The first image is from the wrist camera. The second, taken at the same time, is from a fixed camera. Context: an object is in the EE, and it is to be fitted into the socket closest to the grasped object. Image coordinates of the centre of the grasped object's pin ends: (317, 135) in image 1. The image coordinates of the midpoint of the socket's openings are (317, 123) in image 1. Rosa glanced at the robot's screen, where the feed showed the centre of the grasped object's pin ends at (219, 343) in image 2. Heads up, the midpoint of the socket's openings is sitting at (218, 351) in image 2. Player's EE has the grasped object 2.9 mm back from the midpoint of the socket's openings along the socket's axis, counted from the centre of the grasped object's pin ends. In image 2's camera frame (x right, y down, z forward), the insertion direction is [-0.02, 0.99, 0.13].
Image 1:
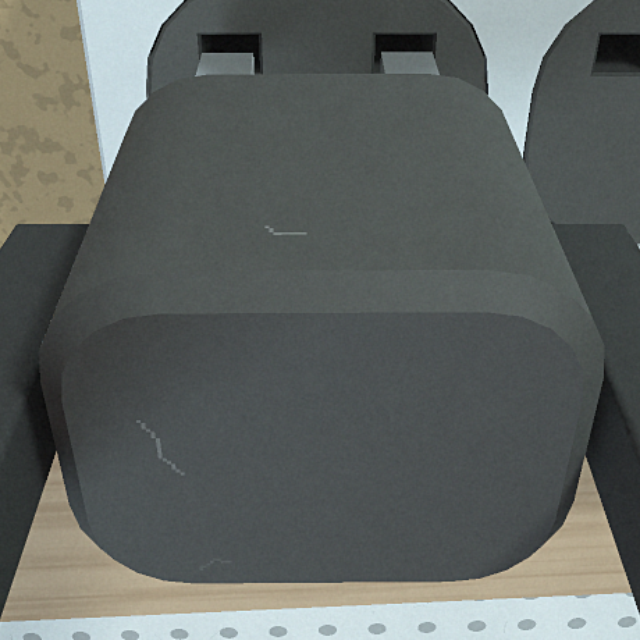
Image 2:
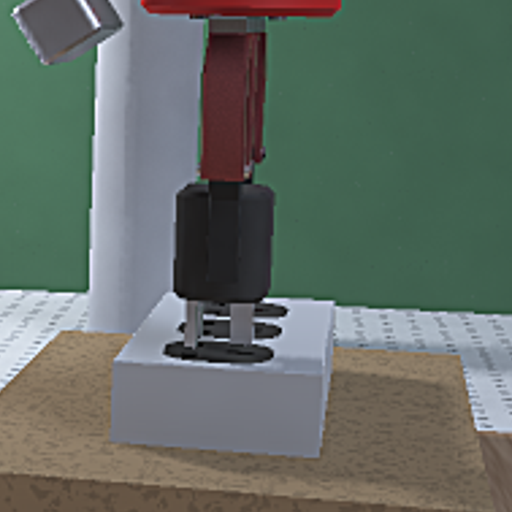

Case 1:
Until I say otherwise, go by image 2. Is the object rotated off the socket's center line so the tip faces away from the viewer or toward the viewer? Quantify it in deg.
0.3 deg toward
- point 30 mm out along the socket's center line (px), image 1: (317, 246)
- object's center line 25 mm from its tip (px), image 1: (318, 238)
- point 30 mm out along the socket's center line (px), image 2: (222, 270)
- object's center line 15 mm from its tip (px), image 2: (221, 303)
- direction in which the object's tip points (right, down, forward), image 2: [-0.02, 0.99, 0.13]
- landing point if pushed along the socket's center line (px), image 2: (219, 351)
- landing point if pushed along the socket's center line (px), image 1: (317, 125)
